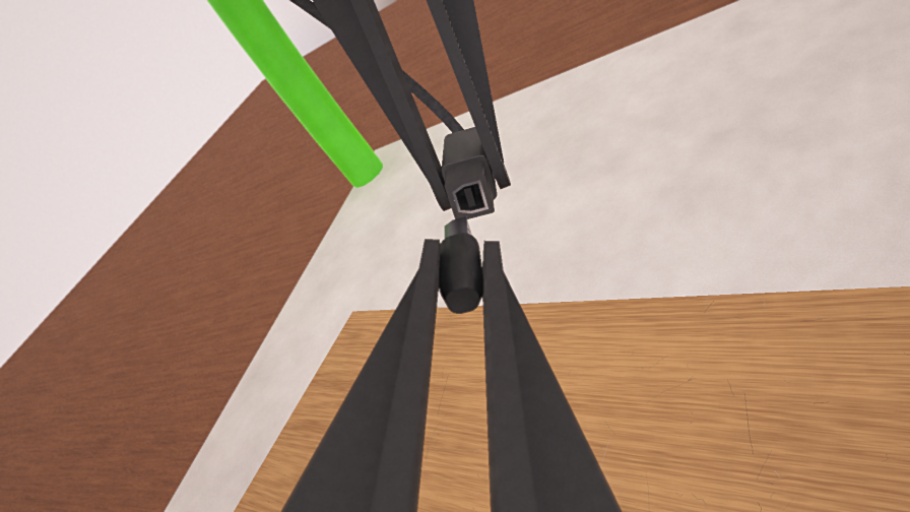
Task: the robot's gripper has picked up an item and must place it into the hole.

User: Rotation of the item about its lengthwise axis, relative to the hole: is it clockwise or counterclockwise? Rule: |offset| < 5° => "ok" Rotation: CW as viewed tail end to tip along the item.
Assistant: ok
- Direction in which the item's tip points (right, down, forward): [-0.02, -0.47, 0.88]

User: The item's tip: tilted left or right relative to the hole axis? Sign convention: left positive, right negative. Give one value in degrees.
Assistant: 2

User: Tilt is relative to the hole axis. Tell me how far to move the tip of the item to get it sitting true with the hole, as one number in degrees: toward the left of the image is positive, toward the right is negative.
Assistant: -2°

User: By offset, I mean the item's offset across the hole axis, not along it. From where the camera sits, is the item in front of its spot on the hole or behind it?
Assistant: behind

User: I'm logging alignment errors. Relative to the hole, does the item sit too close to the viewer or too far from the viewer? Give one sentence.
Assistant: It sits too far from the viewer.
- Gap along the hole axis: 12 mm
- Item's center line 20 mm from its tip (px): (460, 262)
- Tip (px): (458, 230)
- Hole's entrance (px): (469, 198)
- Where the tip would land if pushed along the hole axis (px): (458, 214)
